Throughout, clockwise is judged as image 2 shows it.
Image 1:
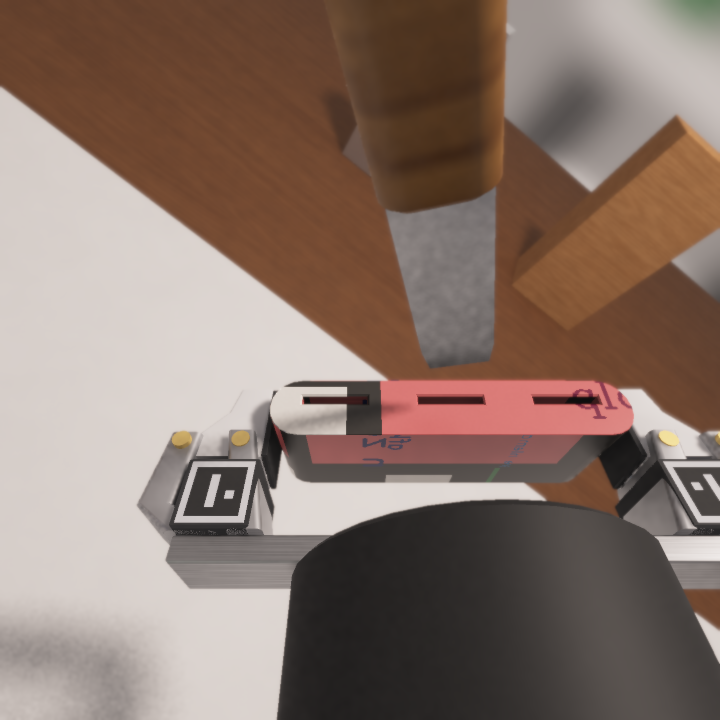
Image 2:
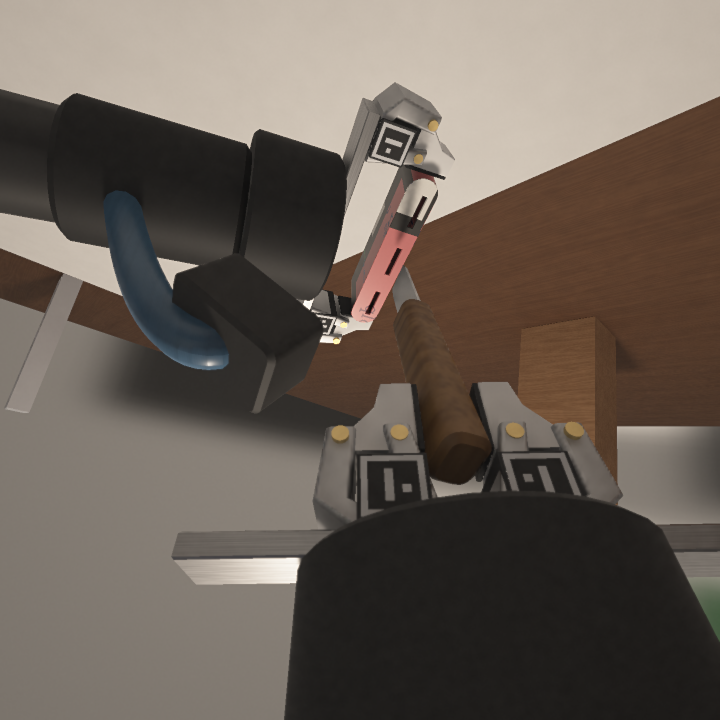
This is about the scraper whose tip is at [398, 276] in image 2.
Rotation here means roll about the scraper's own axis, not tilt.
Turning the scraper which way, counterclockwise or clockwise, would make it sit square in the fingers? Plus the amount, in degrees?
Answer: Counterclockwise, 21°
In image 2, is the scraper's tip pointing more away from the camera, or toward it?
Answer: Away
